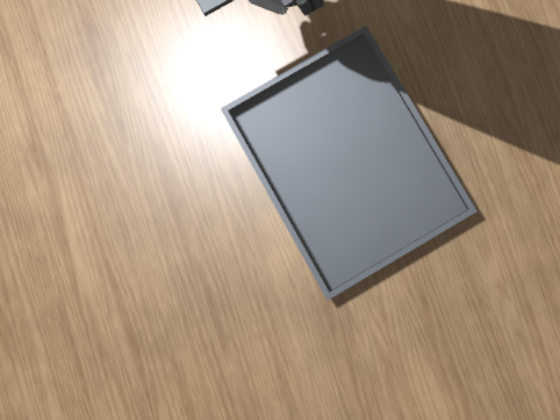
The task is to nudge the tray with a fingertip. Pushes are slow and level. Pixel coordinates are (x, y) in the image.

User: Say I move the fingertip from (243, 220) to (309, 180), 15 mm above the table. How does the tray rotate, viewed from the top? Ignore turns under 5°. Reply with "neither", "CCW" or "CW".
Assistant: neither
